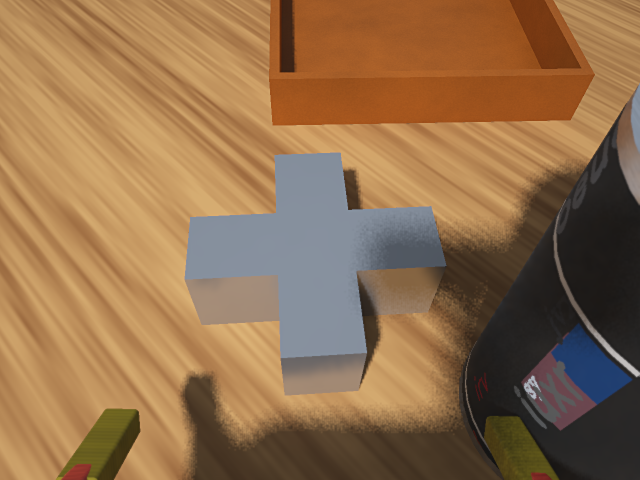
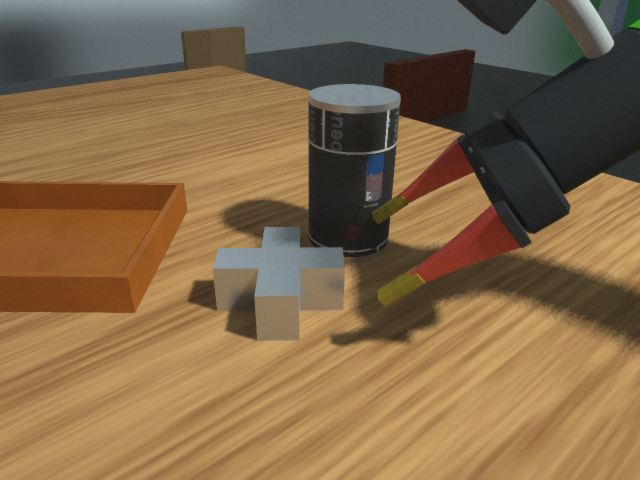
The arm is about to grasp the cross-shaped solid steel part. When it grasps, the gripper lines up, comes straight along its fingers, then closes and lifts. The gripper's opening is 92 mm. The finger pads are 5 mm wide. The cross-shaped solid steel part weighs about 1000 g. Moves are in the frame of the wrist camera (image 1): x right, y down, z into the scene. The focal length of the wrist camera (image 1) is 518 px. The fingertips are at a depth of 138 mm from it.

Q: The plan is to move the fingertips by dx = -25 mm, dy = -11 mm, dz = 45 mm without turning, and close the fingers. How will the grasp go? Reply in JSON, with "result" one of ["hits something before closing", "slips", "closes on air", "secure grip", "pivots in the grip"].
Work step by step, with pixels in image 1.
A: Open fingertips: (114, 344) and (374, 350)
Their height above the table: 9 mm
Way in: clear.
The fingers overlap it by 19 mm from their tips.
Width at the pads: 28 mm
Once gripped, the pads press on it about 5° from head-on.
Weight: about 1000 g
Center of mass: (314, 266)
That's more twist than the pads can resist.
Answer: {"result": "pivots in the grip"}

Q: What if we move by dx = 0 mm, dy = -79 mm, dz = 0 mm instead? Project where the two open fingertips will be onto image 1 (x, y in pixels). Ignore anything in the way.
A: (140, 123) and (484, 131)

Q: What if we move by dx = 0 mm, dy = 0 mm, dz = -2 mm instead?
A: (138, 422) and (486, 429)

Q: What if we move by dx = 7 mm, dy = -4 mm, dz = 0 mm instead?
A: (168, 405) and (512, 412)

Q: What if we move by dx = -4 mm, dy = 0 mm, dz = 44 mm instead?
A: (173, 376) and (434, 382)

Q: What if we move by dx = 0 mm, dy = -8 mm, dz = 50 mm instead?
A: (187, 351) and (441, 357)

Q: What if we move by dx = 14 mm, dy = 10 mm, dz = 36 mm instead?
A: (220, 414) and (493, 420)
